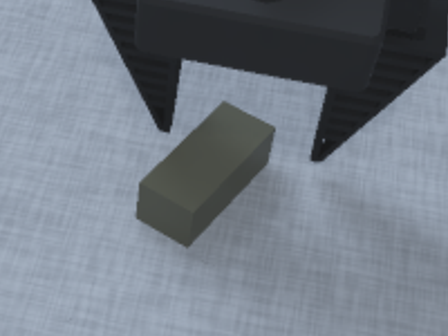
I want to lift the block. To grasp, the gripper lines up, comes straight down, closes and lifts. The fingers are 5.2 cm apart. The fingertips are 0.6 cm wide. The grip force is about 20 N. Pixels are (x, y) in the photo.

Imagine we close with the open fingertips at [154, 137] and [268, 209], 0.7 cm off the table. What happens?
It's held firmly, and lifts cleanly.
